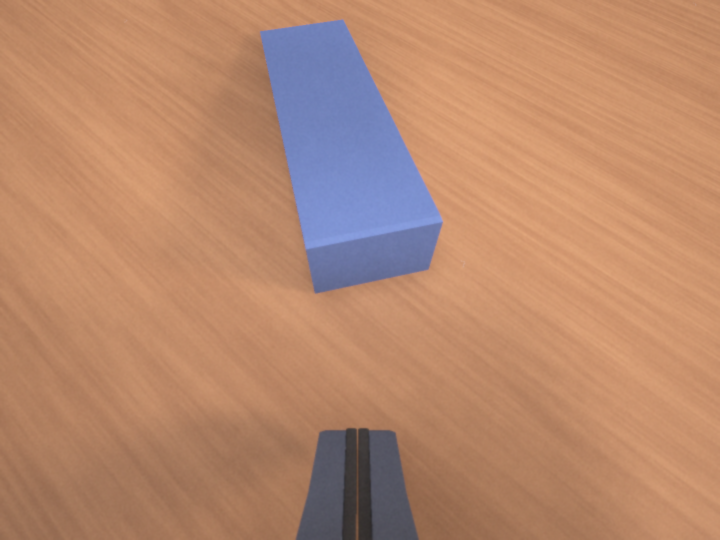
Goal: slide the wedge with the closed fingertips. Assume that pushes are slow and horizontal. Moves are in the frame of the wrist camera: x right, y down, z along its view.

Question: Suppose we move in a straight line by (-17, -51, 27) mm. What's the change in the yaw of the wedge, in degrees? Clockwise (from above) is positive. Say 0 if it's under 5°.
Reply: 9

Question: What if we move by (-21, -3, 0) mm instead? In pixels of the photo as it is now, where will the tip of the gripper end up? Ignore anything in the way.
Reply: (260, 430)
